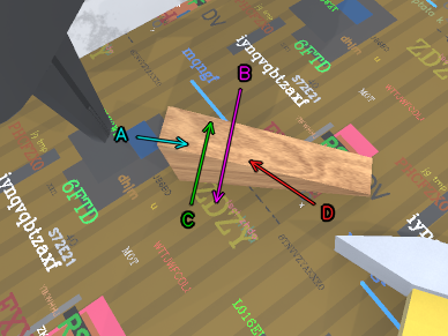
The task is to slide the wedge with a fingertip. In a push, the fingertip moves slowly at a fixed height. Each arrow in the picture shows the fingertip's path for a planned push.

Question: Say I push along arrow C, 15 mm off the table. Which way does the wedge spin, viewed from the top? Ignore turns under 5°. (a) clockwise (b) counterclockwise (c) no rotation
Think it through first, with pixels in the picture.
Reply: The push goes from (191, 204) to (210, 123).
In the picture, it goes mostly up.
The center of mass is at (246, 156).
The push's line passes left of the center of mass.
Pushing up, left of the center of mass, turns it clockwise.
Answer: a
